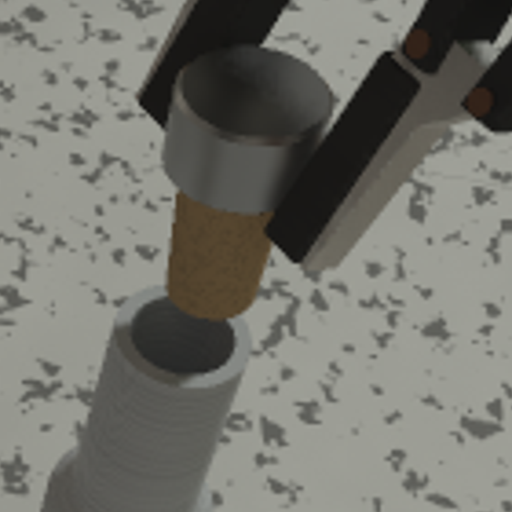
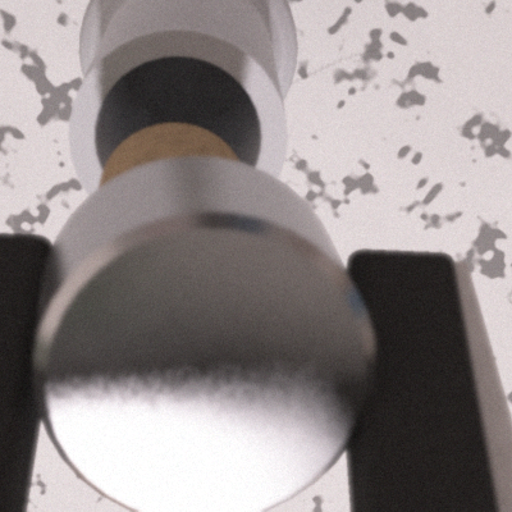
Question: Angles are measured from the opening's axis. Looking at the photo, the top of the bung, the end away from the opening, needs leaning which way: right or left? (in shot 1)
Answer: right
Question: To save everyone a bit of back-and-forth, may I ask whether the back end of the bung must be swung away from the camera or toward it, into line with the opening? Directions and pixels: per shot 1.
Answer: Toward
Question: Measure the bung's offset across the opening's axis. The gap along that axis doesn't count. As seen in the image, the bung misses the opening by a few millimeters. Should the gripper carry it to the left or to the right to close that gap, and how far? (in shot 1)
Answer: To the left, 2 mm
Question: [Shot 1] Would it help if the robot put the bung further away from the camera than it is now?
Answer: No
